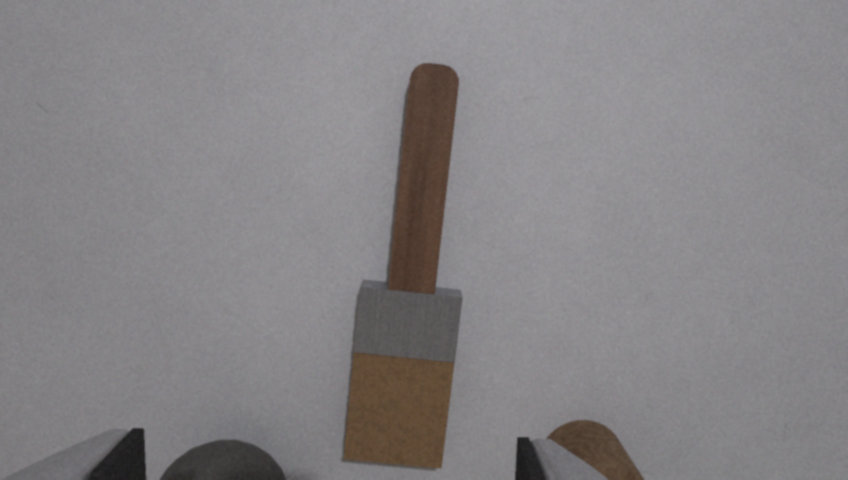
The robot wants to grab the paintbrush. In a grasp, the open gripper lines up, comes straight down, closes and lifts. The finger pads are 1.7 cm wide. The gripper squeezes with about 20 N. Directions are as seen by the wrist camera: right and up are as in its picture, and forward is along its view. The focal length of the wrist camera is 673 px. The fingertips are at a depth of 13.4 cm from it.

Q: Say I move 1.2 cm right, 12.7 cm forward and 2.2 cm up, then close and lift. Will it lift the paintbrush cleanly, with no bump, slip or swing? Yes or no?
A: Yes

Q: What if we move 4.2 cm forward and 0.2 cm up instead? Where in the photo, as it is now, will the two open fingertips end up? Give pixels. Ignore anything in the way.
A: [212, 406] and [493, 412]

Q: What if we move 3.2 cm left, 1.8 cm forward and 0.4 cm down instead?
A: [40, 459] and [364, 466]

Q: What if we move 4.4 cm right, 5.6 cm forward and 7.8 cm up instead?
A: [385, 123] and [643, 130]
